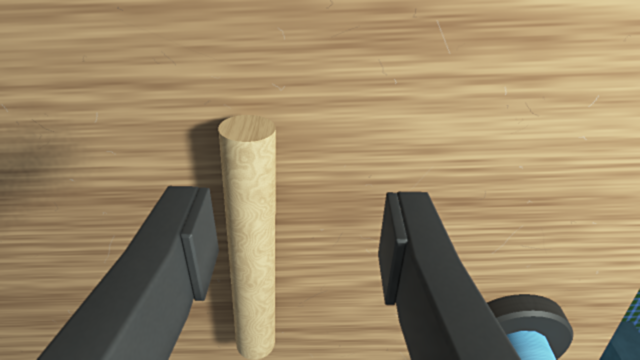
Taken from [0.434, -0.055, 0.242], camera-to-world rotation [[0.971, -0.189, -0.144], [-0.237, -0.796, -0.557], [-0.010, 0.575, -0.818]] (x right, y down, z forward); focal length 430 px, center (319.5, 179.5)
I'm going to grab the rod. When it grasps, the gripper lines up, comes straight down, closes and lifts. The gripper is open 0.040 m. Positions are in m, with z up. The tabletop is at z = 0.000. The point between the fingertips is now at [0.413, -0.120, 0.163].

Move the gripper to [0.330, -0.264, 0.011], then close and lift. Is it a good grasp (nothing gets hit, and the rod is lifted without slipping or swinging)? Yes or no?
Yes
